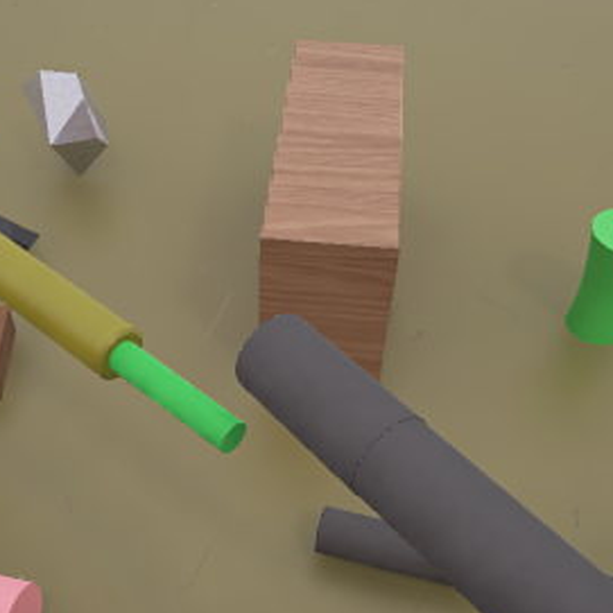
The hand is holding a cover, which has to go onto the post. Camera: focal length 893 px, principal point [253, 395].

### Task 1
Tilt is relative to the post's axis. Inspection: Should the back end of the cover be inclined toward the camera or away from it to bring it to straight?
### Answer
The back end should be inclined 8° away from the camera.
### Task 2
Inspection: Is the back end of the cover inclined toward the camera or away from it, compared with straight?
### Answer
The back end is inclined 8° toward the camera.
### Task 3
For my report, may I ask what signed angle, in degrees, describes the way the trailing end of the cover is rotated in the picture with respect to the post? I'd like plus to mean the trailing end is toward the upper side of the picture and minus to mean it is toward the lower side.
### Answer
-7°
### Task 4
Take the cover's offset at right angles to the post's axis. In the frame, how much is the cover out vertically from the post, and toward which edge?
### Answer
13.3 mm, toward the top edge
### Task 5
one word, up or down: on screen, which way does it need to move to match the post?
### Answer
down
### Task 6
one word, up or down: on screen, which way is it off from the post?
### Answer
up
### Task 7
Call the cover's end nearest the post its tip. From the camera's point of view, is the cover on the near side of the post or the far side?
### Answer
The near side.
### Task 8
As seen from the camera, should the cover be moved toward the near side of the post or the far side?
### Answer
far
